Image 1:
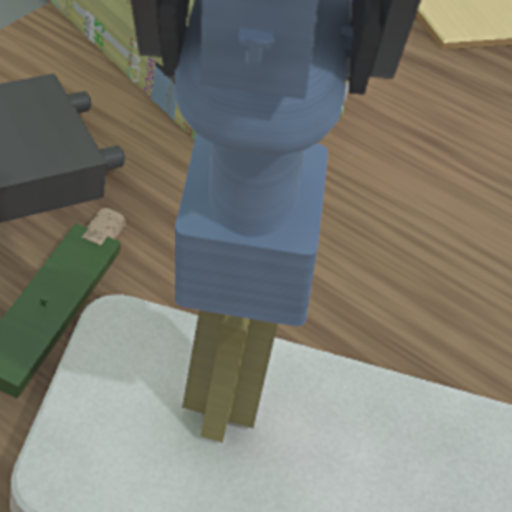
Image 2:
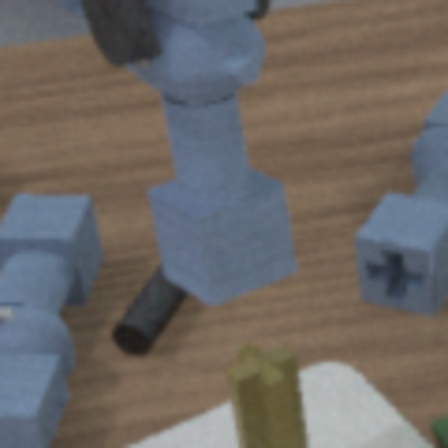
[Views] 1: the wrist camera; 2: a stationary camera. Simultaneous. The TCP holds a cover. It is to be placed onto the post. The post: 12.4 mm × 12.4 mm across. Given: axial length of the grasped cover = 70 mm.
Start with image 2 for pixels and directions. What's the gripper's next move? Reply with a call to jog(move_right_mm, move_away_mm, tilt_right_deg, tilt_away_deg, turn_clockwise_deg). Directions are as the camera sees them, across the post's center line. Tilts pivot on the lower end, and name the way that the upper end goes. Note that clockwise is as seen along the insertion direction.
jog(3.1, -7.0, 1, -11, 5)

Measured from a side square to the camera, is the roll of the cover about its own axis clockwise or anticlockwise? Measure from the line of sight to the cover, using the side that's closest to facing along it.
anticlockwise

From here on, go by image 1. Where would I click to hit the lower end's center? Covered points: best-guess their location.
(247, 261)

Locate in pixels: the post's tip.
(244, 290)

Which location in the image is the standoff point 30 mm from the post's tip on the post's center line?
(274, 141)

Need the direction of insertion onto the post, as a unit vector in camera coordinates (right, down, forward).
[-0.11, 0.84, 0.53]

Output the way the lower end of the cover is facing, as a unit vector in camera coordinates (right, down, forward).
[0.00, 0.74, 0.67]

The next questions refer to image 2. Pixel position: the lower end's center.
(230, 274)

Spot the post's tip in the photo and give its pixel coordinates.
(260, 355)

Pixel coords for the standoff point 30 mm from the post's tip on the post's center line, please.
(240, 220)

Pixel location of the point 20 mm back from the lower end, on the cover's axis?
(212, 171)

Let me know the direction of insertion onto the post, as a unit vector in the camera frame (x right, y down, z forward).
[0.06, 0.80, 0.60]

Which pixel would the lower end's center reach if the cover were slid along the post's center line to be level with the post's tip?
(239, 334)

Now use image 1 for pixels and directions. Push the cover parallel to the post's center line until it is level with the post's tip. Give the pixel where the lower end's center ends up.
(234, 327)
